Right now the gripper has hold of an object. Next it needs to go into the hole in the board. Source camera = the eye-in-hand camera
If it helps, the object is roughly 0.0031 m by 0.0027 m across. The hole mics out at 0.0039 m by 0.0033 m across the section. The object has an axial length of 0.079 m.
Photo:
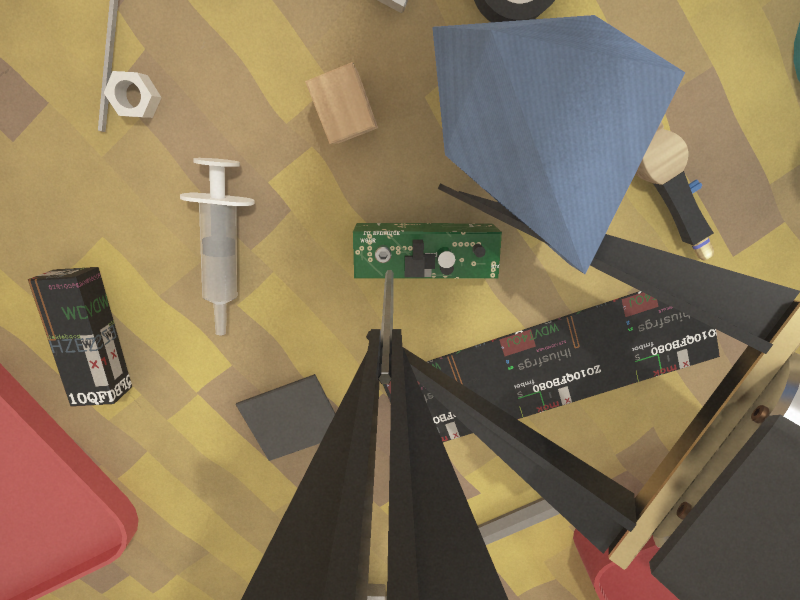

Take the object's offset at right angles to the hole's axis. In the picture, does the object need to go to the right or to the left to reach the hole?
It needs to go to the left.
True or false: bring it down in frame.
False
